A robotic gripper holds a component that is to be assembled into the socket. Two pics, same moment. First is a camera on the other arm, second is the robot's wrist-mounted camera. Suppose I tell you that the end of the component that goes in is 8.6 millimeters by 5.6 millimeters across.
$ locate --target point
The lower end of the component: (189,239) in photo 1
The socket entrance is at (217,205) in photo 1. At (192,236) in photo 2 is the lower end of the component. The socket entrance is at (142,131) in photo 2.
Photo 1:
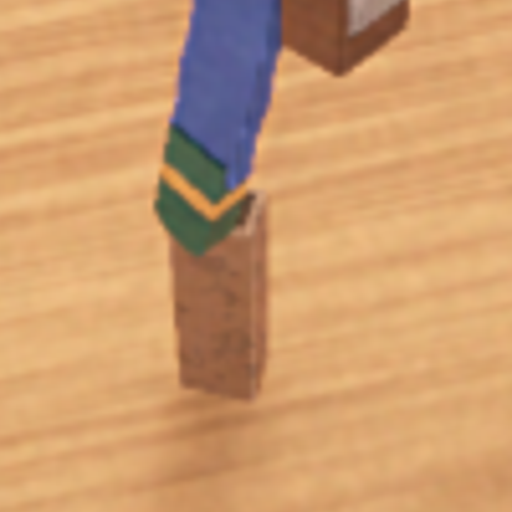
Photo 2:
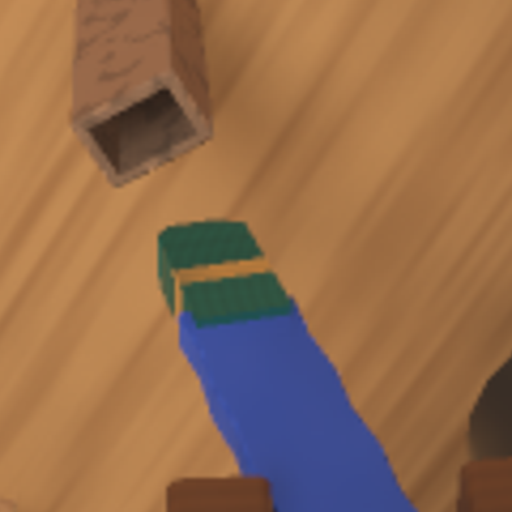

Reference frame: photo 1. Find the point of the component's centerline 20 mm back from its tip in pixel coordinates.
(211,139)
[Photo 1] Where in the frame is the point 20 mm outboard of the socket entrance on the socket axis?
(212,95)
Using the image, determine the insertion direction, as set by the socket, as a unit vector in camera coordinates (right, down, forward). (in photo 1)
[0.06, 0.71, 0.70]
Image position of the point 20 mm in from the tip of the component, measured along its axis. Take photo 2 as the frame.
(244,335)
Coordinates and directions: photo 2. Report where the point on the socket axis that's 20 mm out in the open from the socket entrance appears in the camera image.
(146,234)
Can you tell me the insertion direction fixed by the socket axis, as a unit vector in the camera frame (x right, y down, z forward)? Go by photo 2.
[-0.01, -0.30, 0.95]
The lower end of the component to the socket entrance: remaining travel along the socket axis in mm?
4.8 mm
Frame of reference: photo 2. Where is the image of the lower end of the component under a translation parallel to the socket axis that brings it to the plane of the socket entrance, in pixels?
(190,212)
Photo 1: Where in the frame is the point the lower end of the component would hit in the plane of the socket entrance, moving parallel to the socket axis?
(191,263)
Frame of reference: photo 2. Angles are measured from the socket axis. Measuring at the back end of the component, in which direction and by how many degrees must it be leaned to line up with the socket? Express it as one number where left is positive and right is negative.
+11°
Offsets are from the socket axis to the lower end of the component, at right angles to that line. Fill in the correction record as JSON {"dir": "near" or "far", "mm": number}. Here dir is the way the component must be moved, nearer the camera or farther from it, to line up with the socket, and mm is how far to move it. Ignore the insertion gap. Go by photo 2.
{"dir": "near", "mm": 9.4}
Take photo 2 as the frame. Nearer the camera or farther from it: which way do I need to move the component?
Nearer the camera.
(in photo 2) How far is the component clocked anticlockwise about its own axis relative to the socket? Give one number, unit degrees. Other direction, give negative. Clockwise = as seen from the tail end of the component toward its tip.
-29
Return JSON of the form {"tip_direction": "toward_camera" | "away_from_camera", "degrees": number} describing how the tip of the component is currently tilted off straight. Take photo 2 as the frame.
{"tip_direction": "away_from_camera", "degrees": 3}
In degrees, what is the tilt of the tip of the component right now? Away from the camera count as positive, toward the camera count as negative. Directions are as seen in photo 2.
+3°
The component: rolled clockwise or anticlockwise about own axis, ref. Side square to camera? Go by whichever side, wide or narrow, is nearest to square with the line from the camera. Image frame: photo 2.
Clockwise
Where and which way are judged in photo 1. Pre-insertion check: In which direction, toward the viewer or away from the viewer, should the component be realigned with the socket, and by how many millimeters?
Away from the viewer, 9.6 mm
